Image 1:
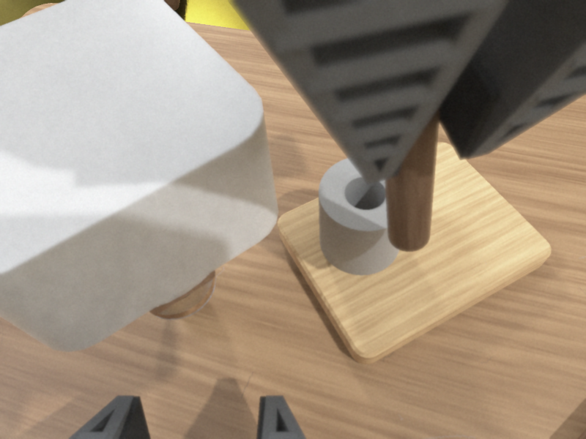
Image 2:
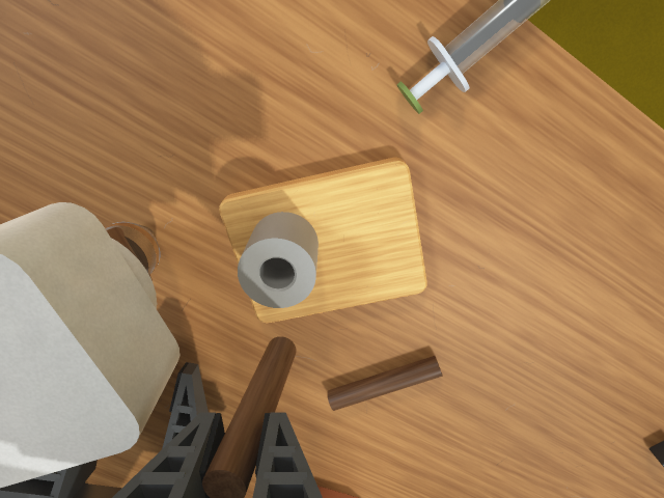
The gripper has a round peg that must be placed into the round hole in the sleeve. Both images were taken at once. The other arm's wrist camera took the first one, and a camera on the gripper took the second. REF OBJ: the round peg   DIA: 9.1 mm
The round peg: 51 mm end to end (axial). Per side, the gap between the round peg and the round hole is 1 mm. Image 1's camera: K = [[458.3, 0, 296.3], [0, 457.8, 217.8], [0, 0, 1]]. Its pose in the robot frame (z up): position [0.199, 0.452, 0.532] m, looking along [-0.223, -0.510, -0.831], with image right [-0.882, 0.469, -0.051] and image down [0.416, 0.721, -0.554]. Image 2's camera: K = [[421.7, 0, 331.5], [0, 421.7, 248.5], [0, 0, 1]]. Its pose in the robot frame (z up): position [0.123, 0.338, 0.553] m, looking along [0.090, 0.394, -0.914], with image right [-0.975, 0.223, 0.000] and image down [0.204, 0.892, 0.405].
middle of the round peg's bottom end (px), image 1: (408, 234)
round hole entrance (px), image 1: (365, 191)
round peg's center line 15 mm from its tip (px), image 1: (409, 191)
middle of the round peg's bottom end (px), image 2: (282, 349)
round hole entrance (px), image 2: (276, 274)
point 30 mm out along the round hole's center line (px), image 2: (262, 329)
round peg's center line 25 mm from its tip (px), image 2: (259, 402)
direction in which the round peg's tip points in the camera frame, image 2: [0.12, -0.33, 0.94]
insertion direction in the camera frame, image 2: [0.00, -0.40, 0.91]
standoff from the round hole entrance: 0.010 m
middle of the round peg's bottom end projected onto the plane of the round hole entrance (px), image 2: (285, 330)
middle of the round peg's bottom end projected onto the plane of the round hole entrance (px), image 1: (402, 256)
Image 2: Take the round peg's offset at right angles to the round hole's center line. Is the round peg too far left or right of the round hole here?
right
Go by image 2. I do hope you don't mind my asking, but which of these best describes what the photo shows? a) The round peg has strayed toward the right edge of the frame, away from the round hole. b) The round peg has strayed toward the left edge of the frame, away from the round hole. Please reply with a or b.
a
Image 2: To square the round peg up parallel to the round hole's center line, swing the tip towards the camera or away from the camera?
towards
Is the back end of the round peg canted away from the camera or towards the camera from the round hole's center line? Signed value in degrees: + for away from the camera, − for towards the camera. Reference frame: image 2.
-3
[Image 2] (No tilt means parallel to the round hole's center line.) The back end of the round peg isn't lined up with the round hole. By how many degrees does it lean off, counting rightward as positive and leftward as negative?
-8°
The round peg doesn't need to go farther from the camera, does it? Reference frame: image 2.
No, it doesn't.
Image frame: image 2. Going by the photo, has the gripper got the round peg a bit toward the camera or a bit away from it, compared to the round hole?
A bit away from the camera, 20 mm.
